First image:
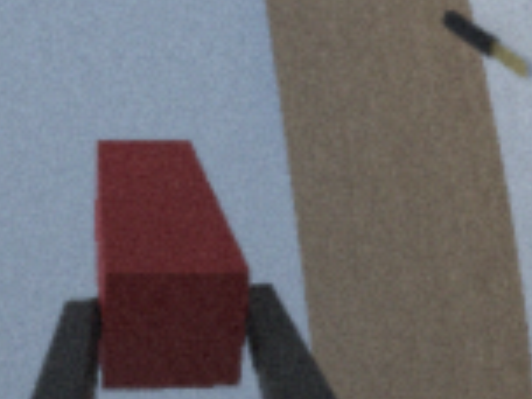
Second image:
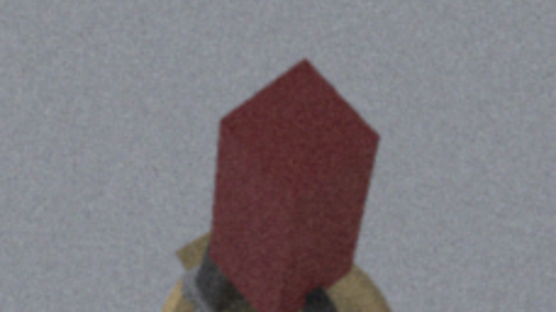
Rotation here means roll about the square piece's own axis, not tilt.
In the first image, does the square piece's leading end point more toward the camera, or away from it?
away
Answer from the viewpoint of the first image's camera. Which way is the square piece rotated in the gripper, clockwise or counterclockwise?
clockwise
